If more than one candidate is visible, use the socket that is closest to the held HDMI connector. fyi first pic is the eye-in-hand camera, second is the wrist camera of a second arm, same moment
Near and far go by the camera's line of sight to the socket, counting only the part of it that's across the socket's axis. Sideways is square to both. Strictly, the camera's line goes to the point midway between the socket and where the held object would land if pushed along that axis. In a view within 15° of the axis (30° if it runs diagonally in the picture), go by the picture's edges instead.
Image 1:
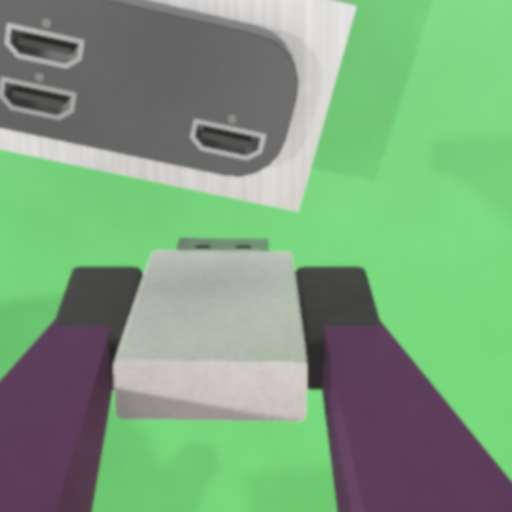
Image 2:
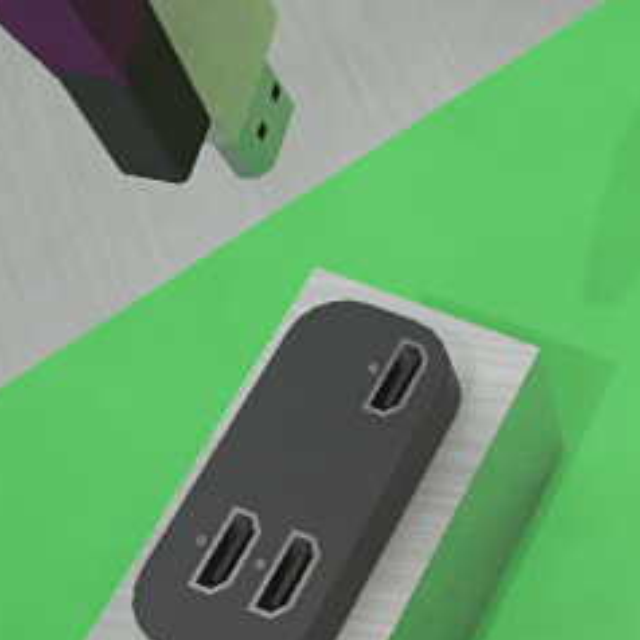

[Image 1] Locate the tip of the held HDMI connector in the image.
(223, 250)
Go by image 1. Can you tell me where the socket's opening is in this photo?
(227, 140)
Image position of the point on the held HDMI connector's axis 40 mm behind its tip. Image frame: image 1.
(211, 377)
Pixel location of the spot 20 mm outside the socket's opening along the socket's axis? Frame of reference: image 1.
(225, 172)
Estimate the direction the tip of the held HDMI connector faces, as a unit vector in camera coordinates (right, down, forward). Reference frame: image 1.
[0.02, -0.31, 0.95]
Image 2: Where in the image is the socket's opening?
(399, 378)
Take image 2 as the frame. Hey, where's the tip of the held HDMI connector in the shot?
(269, 136)
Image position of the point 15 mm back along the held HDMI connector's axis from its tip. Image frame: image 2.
(204, 36)
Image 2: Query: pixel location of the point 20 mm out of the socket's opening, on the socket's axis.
(365, 312)
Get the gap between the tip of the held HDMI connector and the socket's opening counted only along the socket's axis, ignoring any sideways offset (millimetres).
57.2 mm
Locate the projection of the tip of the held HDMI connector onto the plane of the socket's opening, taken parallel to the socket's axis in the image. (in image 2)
(394, 377)
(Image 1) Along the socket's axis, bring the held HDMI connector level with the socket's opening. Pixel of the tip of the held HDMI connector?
(227, 137)
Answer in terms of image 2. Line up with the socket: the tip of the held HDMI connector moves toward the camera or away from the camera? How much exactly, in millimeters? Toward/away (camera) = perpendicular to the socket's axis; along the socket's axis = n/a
toward, 0.6 mm
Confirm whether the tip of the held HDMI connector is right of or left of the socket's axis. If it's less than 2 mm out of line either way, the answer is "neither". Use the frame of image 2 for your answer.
neither
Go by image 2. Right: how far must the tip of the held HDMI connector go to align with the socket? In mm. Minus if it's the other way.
0.6
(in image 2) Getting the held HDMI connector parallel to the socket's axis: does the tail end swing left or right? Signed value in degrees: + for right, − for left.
5
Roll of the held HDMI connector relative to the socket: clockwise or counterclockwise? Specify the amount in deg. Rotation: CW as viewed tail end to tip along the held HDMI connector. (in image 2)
counterclockwise, 13°
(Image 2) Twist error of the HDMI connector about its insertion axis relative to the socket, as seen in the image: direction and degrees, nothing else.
counterclockwise 13°
